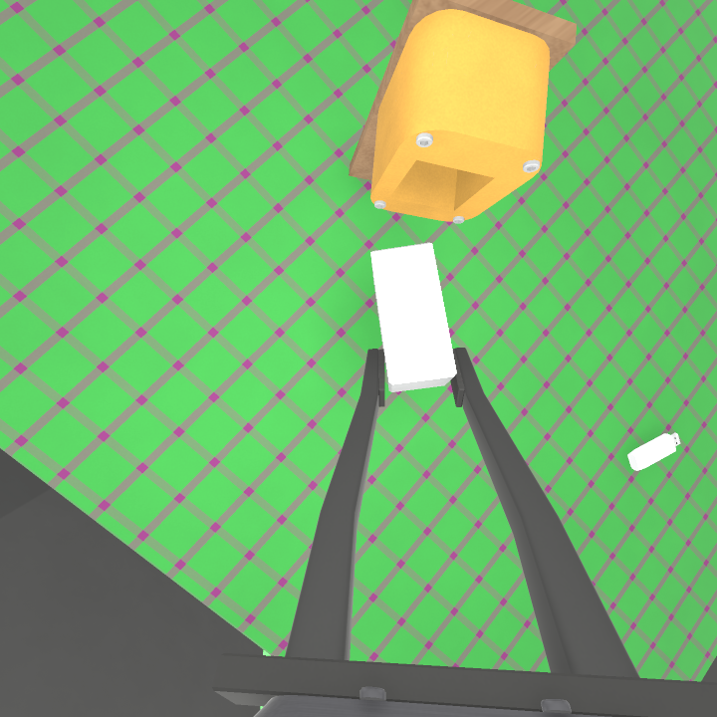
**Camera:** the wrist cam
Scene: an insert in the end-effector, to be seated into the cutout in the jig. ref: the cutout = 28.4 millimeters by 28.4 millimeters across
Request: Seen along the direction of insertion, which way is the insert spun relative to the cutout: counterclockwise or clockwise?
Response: It's spun counterclockwise.
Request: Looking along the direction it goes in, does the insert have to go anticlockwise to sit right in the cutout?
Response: No
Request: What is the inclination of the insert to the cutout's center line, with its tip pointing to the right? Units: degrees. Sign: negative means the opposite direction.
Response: -13.3
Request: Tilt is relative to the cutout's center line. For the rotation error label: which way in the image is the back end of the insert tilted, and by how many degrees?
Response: Right, 13.3°
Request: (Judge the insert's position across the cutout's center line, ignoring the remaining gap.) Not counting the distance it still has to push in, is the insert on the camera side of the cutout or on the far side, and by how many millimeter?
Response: On the far side, 41 mm.
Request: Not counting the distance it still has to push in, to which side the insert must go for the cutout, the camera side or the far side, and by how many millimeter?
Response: To the camera side, 41 mm.
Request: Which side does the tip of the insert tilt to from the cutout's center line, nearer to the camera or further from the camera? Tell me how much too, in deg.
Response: 11.3° further
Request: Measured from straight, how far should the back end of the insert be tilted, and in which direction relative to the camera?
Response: 11.3°, away from the camera
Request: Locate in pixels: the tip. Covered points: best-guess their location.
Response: (400, 260)
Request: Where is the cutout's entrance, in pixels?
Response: (437, 188)
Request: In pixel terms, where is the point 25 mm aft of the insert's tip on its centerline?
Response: (407, 308)
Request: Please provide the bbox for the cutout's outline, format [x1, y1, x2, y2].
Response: [389, 159, 495, 211]
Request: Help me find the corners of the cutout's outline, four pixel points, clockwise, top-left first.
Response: (416, 159), (495, 178), (453, 211), (389, 198)
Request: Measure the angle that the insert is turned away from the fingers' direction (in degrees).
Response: 38.7
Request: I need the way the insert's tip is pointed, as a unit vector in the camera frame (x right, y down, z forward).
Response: [-0.12, -0.96, 0.24]
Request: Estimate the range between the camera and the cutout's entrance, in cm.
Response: 14.6 cm
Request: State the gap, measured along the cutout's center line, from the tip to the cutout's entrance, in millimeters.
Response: 15
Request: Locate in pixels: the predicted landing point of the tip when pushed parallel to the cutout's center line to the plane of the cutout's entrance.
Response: (402, 230)
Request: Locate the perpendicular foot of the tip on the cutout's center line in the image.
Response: (434, 228)
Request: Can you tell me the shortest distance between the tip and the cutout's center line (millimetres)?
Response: 43
